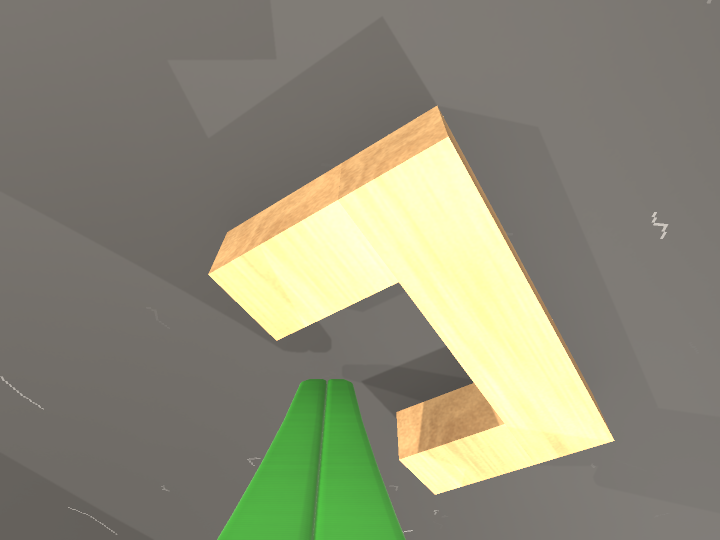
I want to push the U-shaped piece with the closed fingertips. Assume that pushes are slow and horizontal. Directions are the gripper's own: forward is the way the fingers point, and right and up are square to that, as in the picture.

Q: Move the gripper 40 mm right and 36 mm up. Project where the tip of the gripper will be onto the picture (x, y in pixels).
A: (520, 267)

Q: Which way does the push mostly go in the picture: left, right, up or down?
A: right

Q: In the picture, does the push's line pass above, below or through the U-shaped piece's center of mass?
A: Above it

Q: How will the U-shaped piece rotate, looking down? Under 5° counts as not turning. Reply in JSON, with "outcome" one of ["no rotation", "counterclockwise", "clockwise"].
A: {"outcome": "clockwise"}

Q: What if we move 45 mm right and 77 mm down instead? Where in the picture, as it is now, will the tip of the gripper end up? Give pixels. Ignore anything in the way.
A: (470, 535)

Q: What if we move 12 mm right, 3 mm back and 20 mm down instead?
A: (374, 443)
